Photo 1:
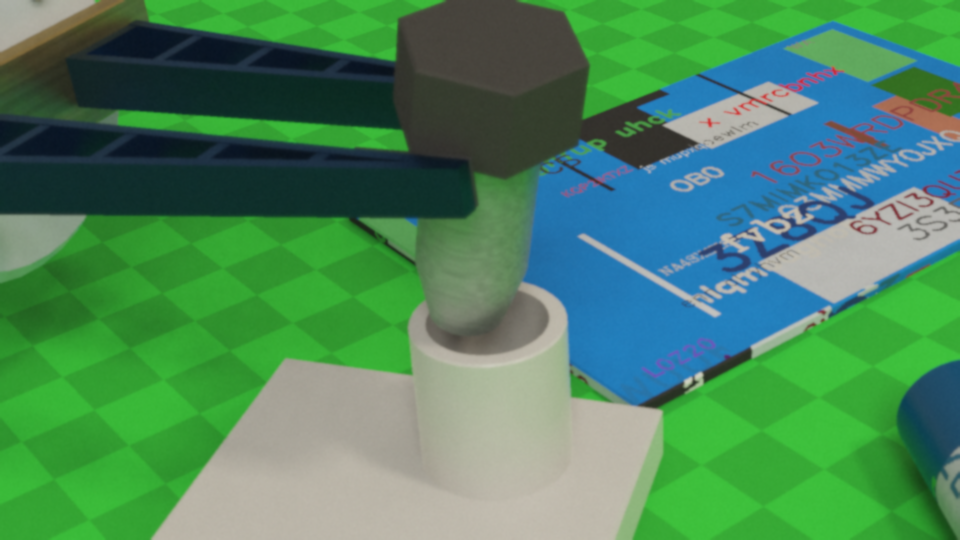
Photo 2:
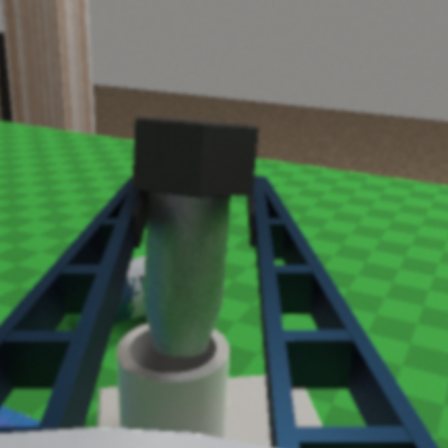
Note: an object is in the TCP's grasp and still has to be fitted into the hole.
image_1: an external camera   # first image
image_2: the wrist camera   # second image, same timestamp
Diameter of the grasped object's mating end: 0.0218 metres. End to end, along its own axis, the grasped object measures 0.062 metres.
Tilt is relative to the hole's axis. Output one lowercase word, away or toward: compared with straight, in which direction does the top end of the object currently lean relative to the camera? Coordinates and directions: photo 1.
toward
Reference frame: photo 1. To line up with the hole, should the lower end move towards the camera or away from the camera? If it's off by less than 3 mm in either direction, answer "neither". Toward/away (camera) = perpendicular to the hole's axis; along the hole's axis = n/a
neither
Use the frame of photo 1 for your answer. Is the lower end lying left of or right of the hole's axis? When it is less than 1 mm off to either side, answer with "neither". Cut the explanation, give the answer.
Left
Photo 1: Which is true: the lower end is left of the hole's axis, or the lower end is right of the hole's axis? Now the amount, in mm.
Left, 4.0 mm
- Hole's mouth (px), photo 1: (487, 320)
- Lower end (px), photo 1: (466, 311)
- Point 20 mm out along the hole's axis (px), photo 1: (480, 232)
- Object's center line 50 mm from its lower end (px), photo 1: (487, 97)
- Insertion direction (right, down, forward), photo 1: [0.07, 0.85, 0.52]
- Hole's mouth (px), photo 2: (173, 347)
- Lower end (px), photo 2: (180, 346)
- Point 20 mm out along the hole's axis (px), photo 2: (172, 284)
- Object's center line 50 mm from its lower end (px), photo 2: (191, 166)
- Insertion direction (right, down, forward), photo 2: [-0.02, 0.94, 0.34]
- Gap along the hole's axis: 2.6 mm
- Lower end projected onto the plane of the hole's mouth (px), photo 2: (180, 354)
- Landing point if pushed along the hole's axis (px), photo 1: (467, 322)
